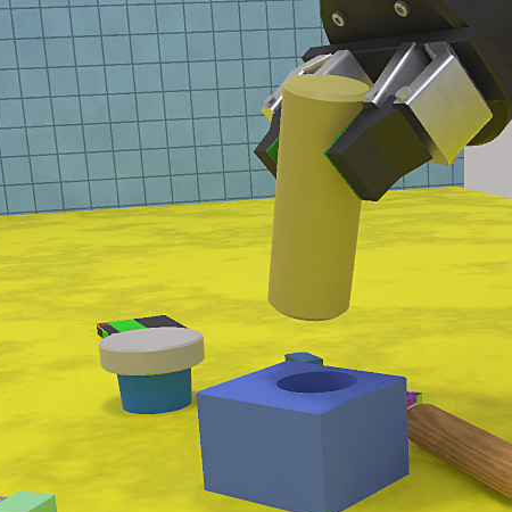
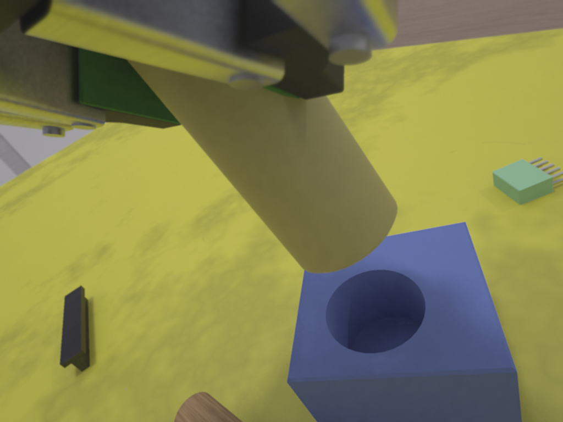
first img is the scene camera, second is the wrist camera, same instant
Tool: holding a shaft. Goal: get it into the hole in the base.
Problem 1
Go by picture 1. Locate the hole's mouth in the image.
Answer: [316, 381]
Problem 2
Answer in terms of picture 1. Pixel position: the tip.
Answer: [308, 305]
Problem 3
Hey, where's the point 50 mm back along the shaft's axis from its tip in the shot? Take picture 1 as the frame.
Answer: [322, 160]
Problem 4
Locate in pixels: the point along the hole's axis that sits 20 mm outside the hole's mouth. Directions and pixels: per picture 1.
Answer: [313, 325]
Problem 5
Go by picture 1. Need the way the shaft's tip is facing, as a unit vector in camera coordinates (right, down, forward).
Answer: [-0.10, 0.86, 0.51]
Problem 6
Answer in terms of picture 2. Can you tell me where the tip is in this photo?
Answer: [348, 235]
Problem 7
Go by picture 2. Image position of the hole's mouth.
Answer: [372, 307]
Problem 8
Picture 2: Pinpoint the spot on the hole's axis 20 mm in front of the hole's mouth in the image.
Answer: [352, 259]
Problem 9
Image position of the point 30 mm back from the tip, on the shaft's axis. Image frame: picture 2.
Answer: [275, 137]
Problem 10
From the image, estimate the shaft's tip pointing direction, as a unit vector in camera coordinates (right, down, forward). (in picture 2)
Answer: [0.59, 0.73, 0.33]
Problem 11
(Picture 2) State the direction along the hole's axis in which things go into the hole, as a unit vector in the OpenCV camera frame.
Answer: [0.39, 0.75, 0.53]
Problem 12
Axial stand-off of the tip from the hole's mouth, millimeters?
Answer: 27.0 mm
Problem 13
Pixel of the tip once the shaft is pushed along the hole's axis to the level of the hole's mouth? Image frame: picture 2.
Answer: [376, 303]
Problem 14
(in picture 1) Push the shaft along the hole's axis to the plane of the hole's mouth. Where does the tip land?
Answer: [312, 382]
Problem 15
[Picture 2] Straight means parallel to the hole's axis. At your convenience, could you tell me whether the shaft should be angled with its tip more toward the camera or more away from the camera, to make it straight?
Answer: Away
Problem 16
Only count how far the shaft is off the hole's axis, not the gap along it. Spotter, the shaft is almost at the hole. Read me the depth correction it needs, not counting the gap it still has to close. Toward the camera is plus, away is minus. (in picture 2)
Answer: +0.9 mm
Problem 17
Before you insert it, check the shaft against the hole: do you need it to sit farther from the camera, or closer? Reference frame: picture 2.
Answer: Closer
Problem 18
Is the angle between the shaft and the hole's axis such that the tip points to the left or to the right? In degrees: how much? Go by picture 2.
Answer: right, 13 deg
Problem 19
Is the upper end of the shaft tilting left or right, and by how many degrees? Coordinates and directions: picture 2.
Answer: Left, 13 degrees
